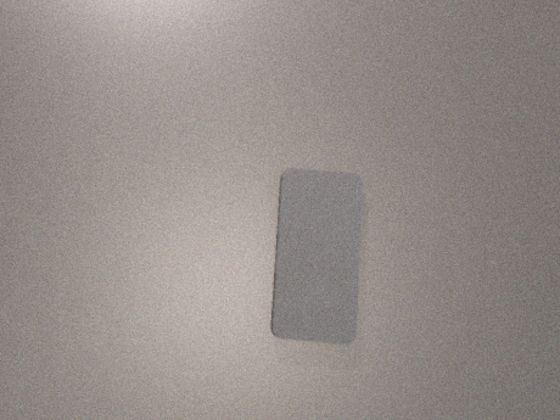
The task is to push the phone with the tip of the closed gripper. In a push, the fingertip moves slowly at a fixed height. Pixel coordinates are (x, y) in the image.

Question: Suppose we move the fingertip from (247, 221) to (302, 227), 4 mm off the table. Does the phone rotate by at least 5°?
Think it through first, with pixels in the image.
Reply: In the image, it goes mostly right.
The center of mass is at (317, 254).
The push's line passes above the center of mass.
Pushing right, above the center of mass, turns it clockwise.
Answer: Yes
